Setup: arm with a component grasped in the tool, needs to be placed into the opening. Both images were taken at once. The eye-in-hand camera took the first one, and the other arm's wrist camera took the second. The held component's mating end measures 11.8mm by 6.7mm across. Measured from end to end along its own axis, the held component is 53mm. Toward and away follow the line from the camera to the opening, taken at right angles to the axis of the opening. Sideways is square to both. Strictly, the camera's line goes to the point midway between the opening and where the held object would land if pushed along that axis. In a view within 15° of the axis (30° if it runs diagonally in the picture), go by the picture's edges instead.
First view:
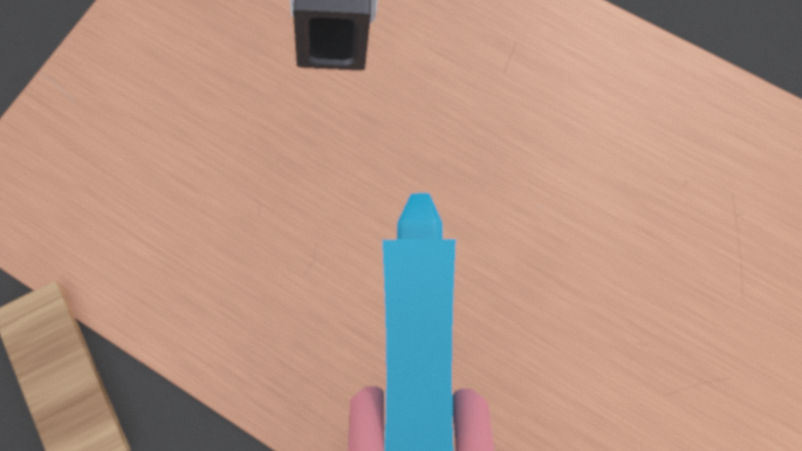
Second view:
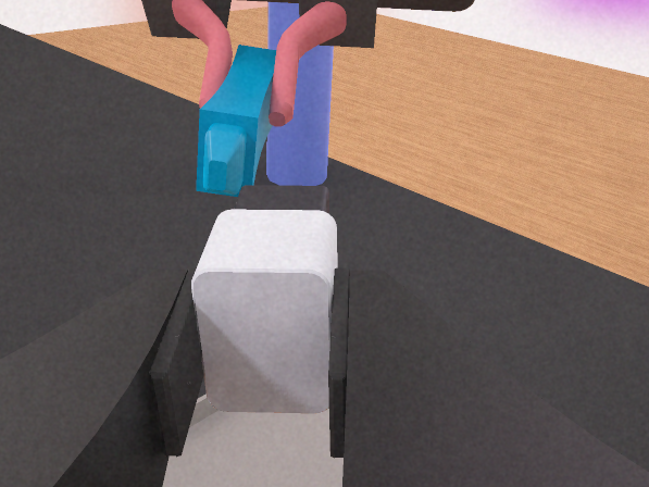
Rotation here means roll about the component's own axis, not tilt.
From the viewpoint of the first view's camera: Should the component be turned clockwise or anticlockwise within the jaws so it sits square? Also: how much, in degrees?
6° clockwise
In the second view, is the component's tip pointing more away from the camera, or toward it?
toward
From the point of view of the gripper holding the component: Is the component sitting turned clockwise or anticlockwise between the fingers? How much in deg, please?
6° anticlockwise
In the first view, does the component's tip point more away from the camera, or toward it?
away
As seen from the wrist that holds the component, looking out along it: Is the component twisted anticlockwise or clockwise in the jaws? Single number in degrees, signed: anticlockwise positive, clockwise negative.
+6
